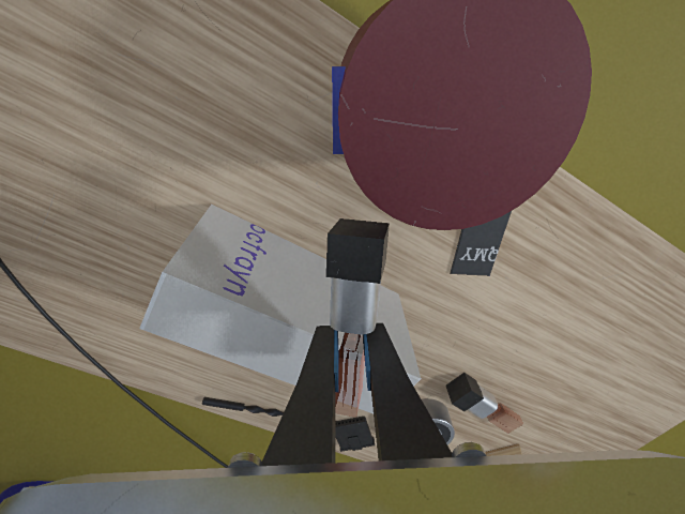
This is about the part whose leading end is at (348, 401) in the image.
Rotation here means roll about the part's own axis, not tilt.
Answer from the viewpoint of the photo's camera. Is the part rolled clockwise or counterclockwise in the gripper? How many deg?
Clockwise, 12 degrees

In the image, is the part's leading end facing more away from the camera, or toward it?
Away

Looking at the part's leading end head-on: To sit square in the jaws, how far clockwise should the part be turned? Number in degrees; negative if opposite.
+12
